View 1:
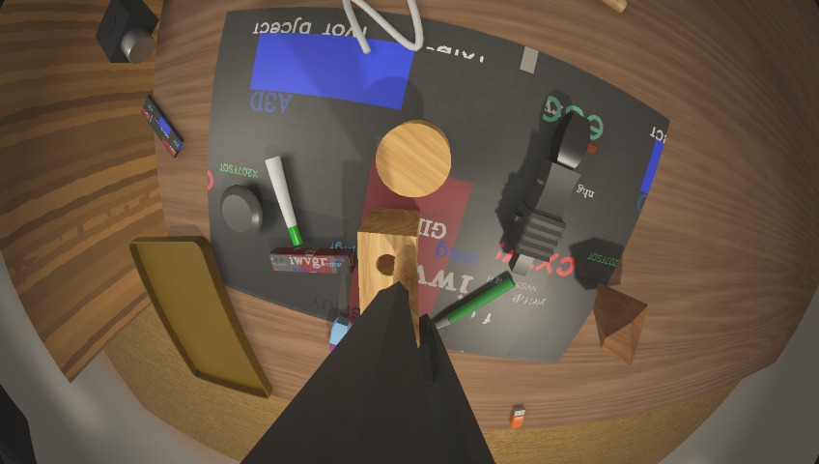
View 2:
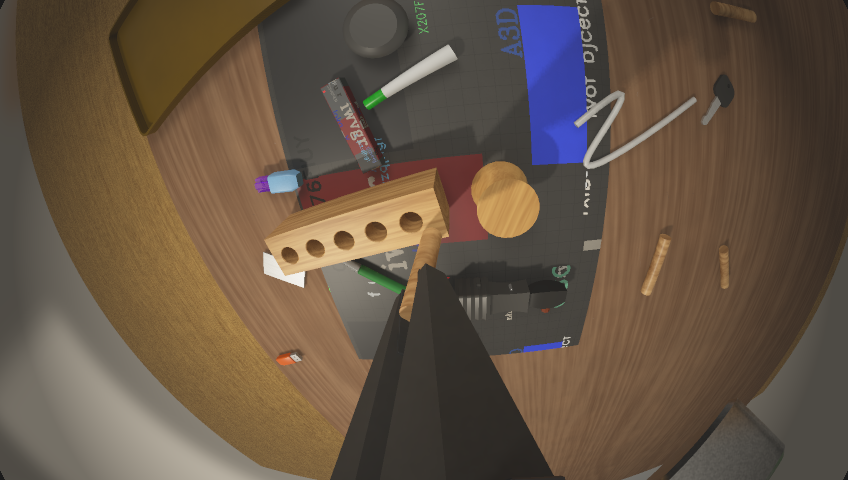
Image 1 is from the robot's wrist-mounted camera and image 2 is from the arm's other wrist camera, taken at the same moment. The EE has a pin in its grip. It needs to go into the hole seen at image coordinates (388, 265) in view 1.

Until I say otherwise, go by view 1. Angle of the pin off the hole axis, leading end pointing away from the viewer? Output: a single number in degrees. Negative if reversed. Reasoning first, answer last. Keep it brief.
If it were straight, the pin would be seen about 28° from end-on
It's seen about 34° from end-on
Its rear end leans 34 - 28 = 6° away from the viewer, so its leading end points toward the viewer
Answer: -6

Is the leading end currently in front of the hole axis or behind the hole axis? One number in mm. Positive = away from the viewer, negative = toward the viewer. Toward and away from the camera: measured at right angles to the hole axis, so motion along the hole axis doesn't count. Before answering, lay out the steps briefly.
View 1: leading end at [406, 253], hole at [388, 265]
View 2: leading end at [431, 235], hole at [411, 222]
Let g be the gap along the axis, d the offset away from view 1's camera, and s the offset to the right in view 1
s ≈ 8.2 mm
In view 1 it looks -9.0 mm out along the axis: 0.51 g + 0.86 d - 0.04 s = -9.0
In view 2 it looks 14.2 mm across the axis (right is positive): -0.93 d + 0.38 s = 14.2
Solving: g = 3.1 mm, d = -11.9 mm
Answer: -11.9

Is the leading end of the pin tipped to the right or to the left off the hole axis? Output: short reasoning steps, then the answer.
Leading end at [406, 253]
20 mm back along its center line: [405, 276]
If it were straight, that would be at [402, 272]
The difference has a component of 4.4 px to the right
At about 2.05 px/mm, that's 4.4 / 2.05 = 2.1 mm
Its rear end leans asin(2.1 / 20) = 6° that way, so its leading end points to the left
Answer: Left

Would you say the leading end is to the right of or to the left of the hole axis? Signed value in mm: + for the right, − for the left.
8.2
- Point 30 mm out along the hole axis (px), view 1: [378, 295]
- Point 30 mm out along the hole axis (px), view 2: [404, 248]
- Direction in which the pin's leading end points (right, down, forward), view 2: [0.16, -0.58, 0.80]
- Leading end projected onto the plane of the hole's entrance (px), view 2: [432, 233]
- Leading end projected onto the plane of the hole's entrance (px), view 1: [406, 251]

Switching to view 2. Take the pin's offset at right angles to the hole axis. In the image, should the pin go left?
Yes

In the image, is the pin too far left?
No
